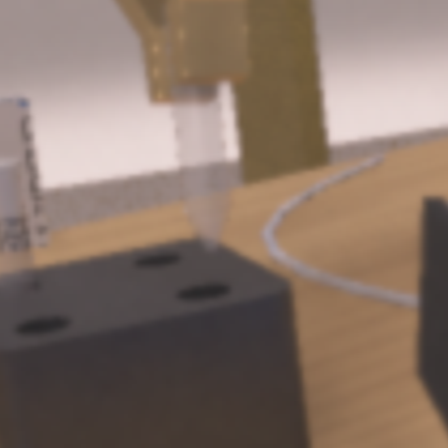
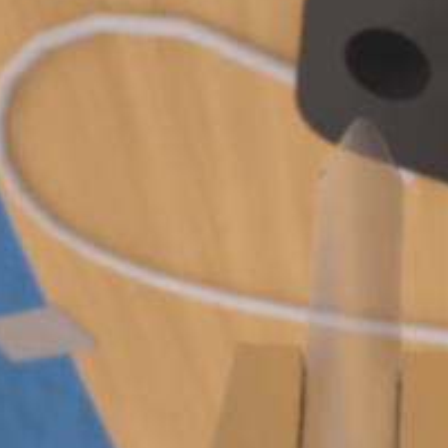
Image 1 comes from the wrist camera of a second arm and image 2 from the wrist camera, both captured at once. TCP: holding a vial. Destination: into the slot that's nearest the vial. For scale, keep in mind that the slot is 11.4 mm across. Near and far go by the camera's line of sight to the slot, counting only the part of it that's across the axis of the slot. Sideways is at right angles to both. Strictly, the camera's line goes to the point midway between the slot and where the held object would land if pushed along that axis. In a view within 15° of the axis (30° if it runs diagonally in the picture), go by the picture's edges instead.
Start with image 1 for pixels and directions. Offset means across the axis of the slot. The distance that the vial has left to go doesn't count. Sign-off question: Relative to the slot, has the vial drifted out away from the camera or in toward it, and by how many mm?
Out away from the camera, 1 mm
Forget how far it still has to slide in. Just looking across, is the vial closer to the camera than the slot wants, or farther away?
farther away
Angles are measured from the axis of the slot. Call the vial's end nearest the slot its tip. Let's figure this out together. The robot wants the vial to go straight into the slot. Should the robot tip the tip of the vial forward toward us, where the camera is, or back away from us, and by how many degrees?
Back away from us, 19 degrees.
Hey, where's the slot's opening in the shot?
[203, 292]
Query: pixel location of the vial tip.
[212, 251]
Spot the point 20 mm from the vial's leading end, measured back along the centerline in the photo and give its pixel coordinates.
[201, 154]
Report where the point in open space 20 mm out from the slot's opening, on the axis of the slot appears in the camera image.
[190, 196]
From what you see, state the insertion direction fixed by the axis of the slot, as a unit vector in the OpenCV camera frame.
[0.12, 0.98, 0.14]
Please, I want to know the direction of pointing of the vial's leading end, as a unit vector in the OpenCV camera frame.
[0.11, 0.98, -0.19]
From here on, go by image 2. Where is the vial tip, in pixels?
[363, 123]
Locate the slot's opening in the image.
[387, 64]
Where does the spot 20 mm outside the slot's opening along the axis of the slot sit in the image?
[330, 173]
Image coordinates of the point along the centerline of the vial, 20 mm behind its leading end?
[357, 265]
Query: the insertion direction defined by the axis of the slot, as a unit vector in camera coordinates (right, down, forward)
[0.32, -0.73, 0.61]
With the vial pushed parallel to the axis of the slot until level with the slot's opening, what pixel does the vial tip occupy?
[385, 83]
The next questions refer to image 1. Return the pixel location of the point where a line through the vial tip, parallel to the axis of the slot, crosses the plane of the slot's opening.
[217, 289]
